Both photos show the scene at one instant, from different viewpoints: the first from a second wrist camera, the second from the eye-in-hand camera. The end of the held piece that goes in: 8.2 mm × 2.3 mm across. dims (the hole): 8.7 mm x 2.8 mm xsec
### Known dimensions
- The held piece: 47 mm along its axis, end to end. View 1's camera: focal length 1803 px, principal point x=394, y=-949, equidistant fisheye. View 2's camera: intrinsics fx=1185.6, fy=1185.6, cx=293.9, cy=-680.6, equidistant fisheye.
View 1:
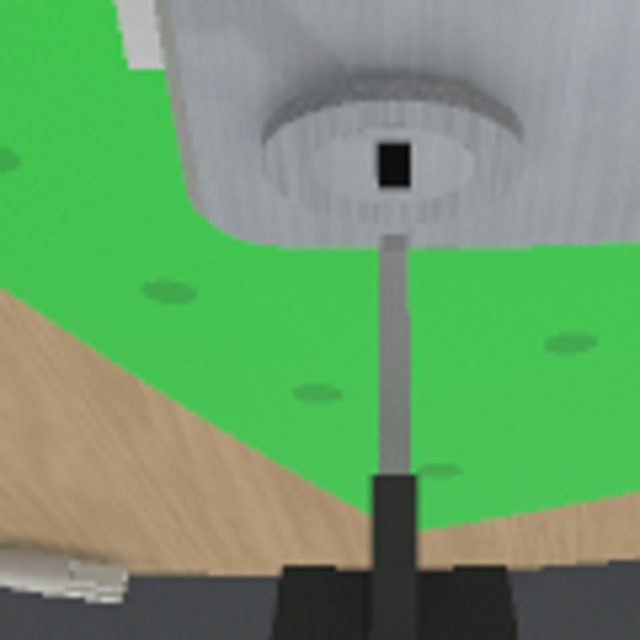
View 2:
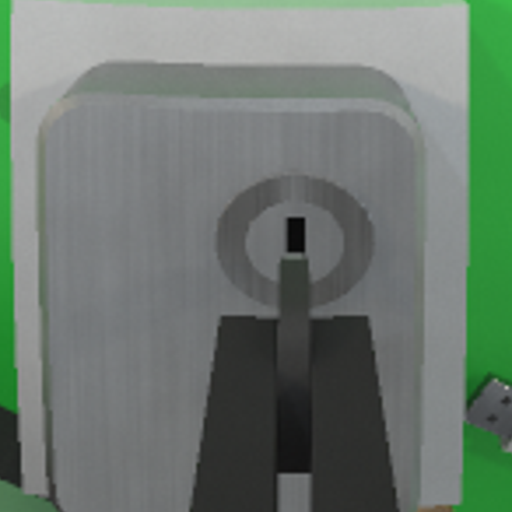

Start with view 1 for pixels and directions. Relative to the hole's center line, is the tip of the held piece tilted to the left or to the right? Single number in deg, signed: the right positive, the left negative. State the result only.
0.0
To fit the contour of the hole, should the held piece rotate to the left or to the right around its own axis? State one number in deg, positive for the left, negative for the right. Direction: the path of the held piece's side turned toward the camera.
0.0
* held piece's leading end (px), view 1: x=394, y=241
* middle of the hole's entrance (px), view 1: x=393, y=166
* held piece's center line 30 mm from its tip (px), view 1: x=394, y=563
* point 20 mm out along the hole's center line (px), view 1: x=393, y=366
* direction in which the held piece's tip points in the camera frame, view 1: [0.00, -0.42, 0.91]
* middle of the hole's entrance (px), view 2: x=294, y=243
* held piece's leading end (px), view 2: x=294, y=261
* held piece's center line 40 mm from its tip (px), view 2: x=294, y=377
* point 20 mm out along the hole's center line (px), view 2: x=295, y=291
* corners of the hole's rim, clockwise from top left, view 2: x=285, y=218, x=304, y=218, x=304, y=269, x=285, y=269
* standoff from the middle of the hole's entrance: 8 mm
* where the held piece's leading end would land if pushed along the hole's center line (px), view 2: x=294, y=243
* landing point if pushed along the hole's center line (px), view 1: x=394, y=166
